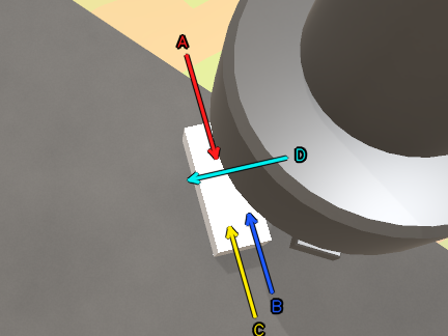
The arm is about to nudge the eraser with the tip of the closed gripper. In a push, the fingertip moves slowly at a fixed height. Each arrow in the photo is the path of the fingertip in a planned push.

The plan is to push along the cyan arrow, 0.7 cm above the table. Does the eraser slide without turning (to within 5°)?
No
